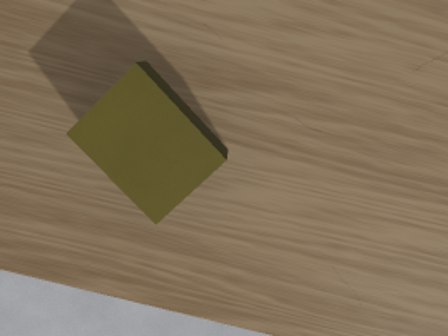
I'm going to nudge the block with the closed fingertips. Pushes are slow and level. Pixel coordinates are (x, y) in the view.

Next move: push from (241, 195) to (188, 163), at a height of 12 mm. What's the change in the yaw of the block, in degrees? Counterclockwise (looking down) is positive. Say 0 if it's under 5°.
0
